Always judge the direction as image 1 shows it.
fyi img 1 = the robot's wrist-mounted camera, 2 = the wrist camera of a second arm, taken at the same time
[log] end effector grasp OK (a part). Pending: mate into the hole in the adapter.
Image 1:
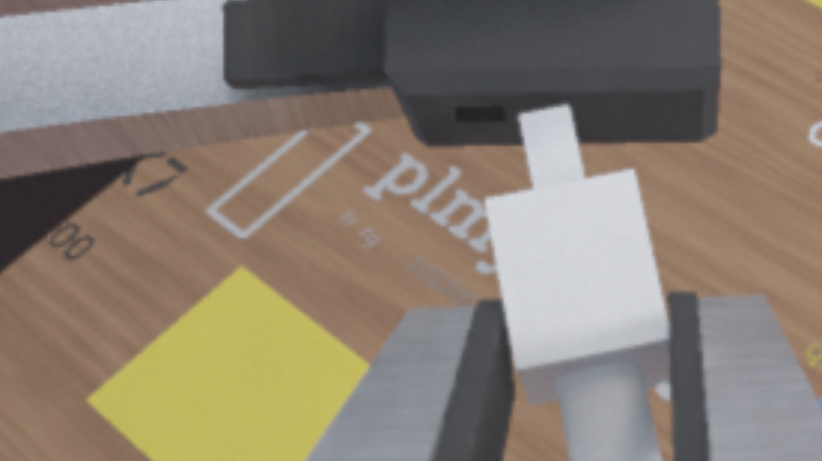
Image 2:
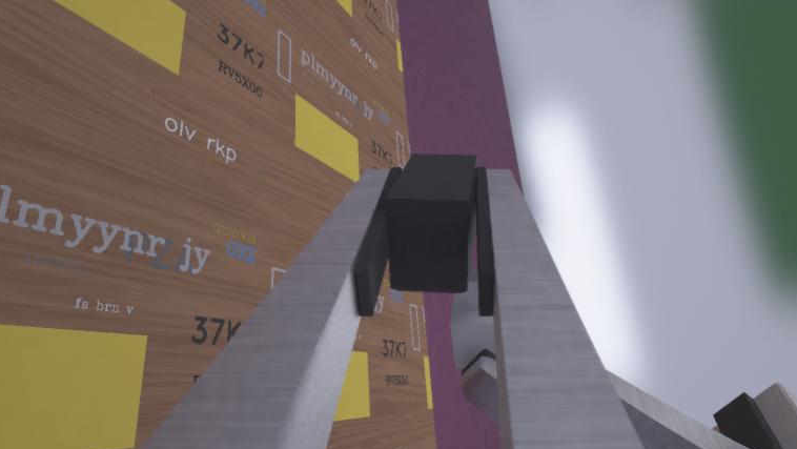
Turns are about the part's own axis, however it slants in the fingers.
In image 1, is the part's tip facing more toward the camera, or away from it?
away
